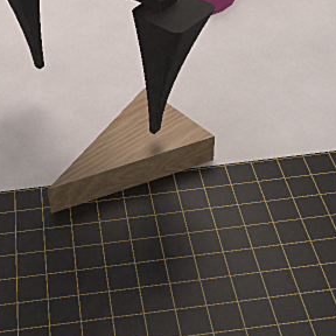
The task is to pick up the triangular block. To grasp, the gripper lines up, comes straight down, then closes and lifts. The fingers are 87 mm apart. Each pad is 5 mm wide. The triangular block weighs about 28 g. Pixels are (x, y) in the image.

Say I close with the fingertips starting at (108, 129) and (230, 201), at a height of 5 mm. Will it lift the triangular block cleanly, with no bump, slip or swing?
Yes
